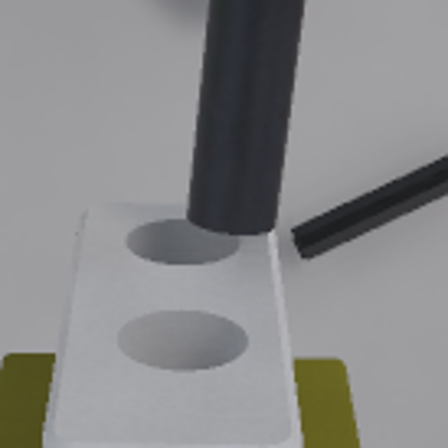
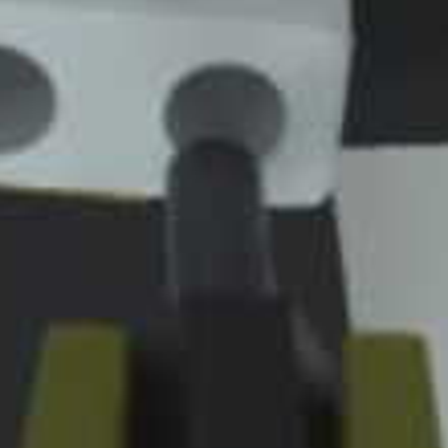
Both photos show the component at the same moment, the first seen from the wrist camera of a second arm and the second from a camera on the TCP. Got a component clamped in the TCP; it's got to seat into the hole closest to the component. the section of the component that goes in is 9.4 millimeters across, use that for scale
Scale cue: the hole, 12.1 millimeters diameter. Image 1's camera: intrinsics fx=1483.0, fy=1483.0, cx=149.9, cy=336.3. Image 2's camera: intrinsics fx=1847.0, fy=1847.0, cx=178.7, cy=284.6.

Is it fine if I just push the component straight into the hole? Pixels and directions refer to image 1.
No. Swing the component's rear end 5° left and 5° towards the camera, pivoting on its leading end. Shift the component 5.0 mm left. Then slide it straight in.
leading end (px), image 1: (231, 220)
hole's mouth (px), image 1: (182, 241)
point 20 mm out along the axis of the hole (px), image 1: (186, 56)
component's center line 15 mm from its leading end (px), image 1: (248, 78)
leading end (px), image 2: (213, 177)
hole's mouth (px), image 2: (225, 118)
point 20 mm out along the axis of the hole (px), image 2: (221, 234)
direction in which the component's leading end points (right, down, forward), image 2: [-0.03, -0.65, 0.76]
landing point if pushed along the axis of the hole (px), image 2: (214, 162)
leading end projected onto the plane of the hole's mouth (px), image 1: (230, 244)
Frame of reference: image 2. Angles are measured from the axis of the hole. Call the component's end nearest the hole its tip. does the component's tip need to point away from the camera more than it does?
yes
